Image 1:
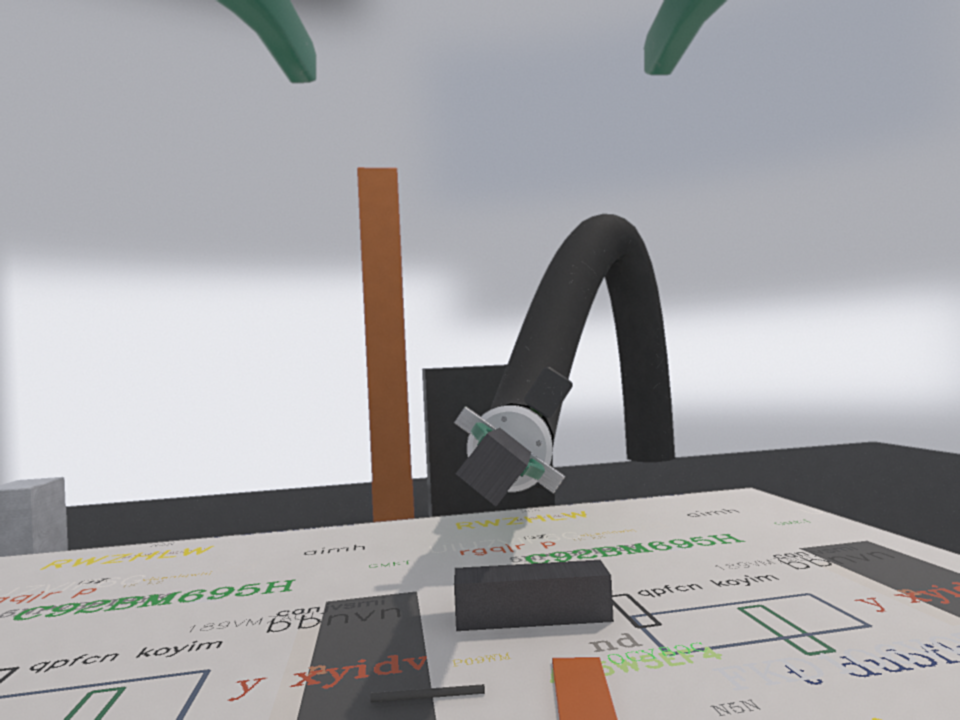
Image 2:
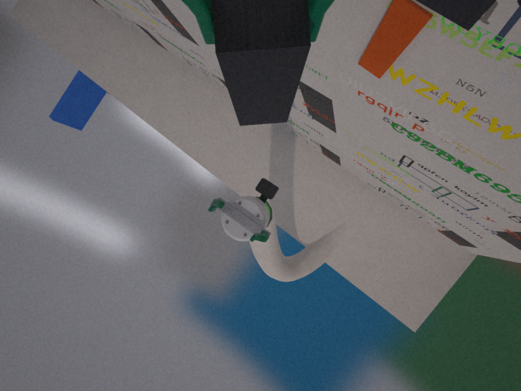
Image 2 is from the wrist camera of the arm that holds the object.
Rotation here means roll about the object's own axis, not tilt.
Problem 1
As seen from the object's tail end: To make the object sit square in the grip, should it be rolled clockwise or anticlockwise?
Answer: Clockwise
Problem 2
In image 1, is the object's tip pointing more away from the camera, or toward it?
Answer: Toward
